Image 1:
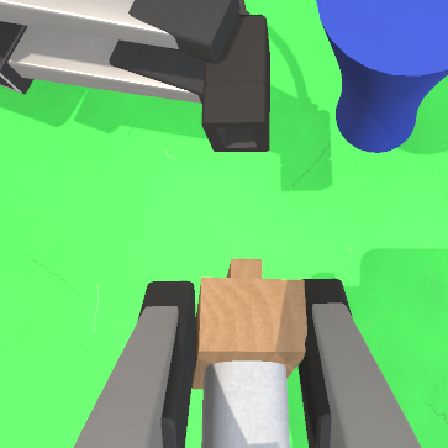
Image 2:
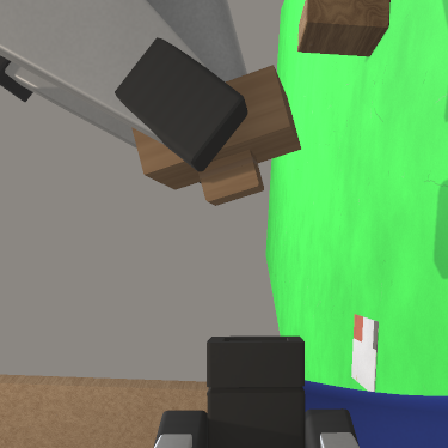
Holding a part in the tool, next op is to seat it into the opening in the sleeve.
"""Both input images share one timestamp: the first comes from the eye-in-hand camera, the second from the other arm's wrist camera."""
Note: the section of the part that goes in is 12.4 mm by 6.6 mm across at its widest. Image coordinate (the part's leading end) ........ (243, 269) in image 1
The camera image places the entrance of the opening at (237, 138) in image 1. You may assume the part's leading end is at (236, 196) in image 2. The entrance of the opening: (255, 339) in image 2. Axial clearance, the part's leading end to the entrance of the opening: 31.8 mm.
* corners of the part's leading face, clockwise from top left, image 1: (231, 258), (261, 259), (253, 279), (226, 278)
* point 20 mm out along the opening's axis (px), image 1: (235, 219)
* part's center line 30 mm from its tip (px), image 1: (244, 421)
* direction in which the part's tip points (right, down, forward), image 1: [-0.02, -0.84, 0.55]
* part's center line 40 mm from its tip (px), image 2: (191, 28)
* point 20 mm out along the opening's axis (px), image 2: (254, 248)
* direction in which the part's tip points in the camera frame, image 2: [0.26, 0.97, -0.05]
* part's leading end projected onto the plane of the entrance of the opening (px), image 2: (237, 338)
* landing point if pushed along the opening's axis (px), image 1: (245, 132)
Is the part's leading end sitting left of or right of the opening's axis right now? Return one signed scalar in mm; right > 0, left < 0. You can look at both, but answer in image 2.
-4.1
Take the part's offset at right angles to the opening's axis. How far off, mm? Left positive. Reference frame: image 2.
4.1 mm
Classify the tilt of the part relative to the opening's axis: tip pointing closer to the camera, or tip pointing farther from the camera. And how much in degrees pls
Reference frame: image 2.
closer, 3 deg
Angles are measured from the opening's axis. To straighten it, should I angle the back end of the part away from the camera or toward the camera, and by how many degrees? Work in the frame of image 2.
Toward the camera, 3 degrees
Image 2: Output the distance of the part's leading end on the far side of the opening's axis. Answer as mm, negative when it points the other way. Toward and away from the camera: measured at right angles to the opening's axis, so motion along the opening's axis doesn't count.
2.5
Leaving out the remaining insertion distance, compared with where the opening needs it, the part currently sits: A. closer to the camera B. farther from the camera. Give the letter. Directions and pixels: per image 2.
B
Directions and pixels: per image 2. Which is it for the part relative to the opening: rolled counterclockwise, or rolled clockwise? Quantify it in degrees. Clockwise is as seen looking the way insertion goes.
clockwise, 12 deg
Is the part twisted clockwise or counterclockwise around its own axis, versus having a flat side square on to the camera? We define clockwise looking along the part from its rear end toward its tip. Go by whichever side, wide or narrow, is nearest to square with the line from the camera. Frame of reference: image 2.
clockwise
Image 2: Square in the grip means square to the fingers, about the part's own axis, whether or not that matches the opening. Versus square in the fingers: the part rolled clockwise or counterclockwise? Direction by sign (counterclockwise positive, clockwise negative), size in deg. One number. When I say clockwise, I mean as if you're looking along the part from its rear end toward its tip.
-7
